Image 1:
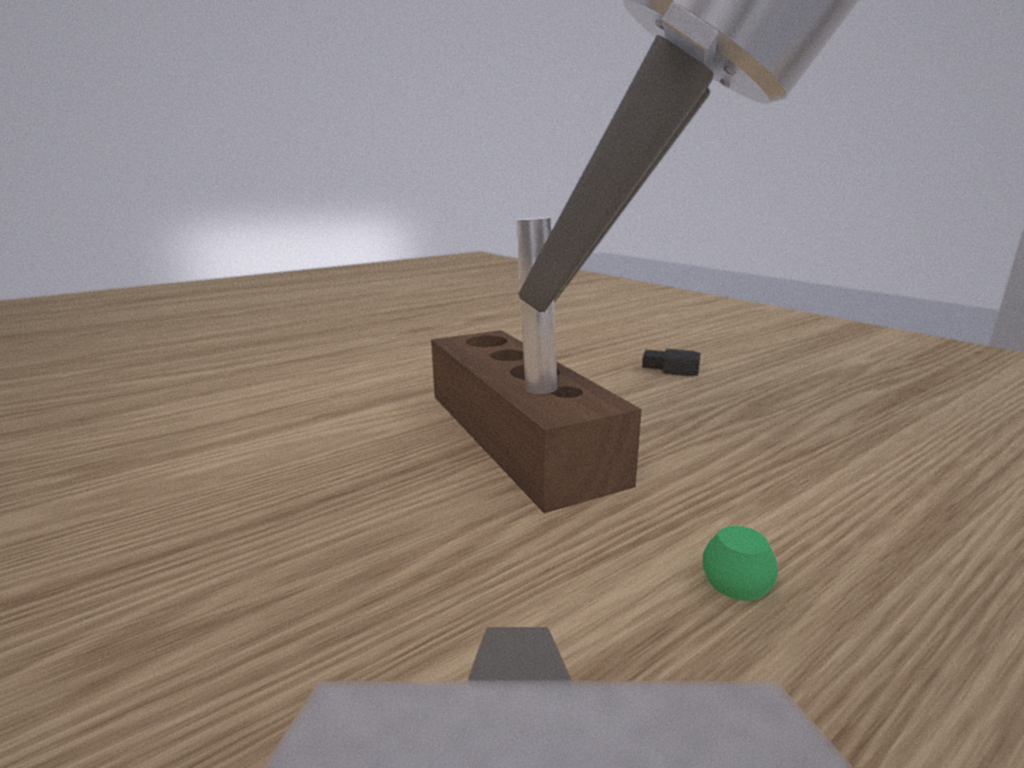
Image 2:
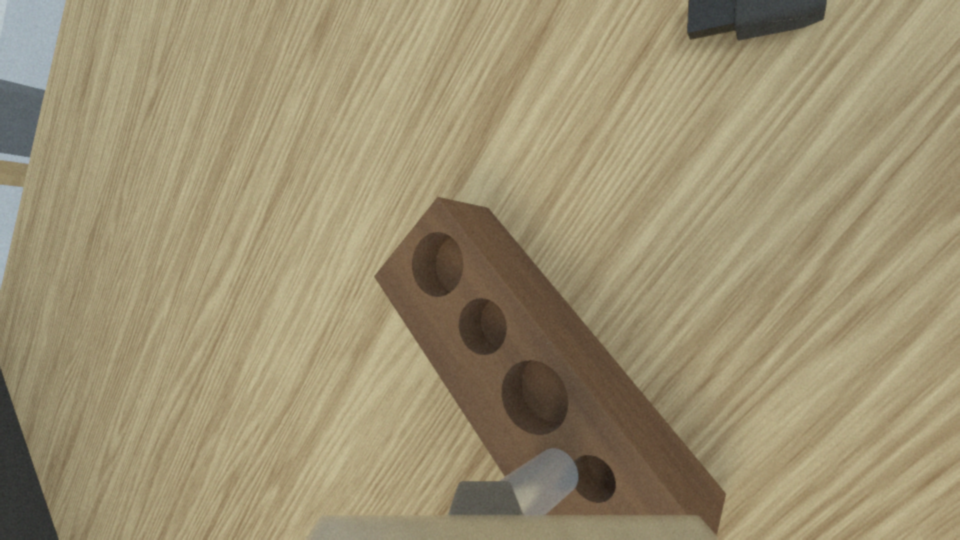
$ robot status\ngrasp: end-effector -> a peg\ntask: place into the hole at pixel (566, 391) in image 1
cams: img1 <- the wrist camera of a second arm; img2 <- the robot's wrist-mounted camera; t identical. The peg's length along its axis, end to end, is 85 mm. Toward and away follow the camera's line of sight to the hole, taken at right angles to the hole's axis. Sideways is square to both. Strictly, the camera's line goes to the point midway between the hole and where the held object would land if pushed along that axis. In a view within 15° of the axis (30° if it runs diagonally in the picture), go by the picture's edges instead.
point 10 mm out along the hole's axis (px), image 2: x=582, y=489
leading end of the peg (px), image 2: x=557, y=471
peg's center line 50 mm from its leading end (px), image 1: x=536, y=292

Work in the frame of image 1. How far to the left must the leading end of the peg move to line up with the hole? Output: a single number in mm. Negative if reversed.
-13.0

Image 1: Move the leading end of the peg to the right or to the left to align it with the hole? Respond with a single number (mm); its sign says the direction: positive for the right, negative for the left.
13.0
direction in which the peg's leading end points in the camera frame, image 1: [0.06, 0.94, 0.33]

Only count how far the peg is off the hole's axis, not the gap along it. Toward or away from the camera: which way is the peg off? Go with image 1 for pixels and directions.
Away from the camera

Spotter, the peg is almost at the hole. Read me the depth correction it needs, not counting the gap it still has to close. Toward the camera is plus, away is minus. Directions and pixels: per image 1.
+2.8 mm
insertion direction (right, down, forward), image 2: [0.54, 0.00, 0.84]
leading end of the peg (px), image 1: x=541, y=388
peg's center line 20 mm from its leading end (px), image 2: x=530, y=491
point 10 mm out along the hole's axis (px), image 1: x=566, y=373

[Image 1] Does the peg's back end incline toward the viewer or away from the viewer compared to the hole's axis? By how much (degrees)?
away, 1 degree

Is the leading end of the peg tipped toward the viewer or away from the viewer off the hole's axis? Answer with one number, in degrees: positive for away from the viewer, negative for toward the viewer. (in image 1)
-1

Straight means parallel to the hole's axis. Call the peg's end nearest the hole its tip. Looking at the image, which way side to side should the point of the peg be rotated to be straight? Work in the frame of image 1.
Left
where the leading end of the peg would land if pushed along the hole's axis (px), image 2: x=557, y=470
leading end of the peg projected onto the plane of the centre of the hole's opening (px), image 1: x=541, y=389
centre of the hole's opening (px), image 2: x=592, y=478

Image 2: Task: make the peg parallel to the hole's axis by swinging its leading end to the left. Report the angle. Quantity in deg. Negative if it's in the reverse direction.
3

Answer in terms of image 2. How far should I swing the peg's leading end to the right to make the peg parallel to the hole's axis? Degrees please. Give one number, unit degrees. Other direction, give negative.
-3
